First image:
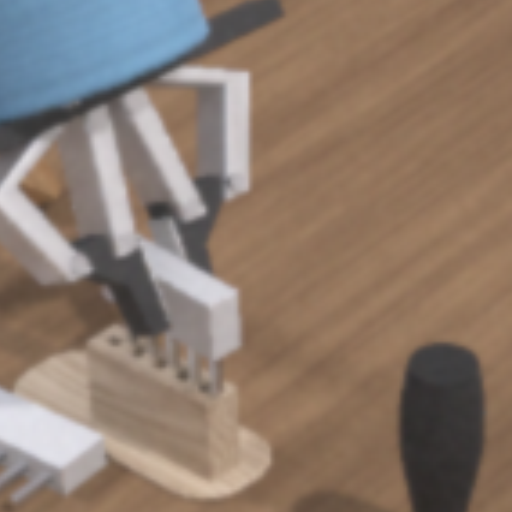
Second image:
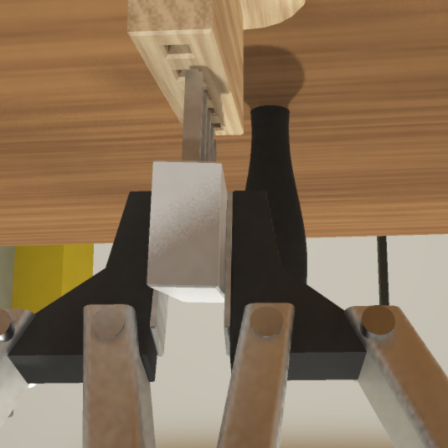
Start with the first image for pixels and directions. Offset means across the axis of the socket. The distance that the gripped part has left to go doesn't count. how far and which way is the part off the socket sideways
3.6 mm right
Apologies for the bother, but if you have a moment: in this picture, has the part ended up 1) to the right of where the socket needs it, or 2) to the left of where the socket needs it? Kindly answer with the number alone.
1
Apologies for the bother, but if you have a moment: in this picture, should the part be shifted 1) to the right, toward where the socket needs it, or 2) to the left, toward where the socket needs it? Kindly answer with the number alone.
2
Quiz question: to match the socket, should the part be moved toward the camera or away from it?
Away from it
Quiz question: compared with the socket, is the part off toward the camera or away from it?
Toward it
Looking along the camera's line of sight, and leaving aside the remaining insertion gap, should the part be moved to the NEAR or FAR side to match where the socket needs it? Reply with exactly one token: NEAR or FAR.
FAR
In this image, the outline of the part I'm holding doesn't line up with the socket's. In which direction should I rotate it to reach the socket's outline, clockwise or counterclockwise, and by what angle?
Counterclockwise, 4°.
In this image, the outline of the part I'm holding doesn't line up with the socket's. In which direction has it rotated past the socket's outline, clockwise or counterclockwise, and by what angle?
Clockwise, 4°.
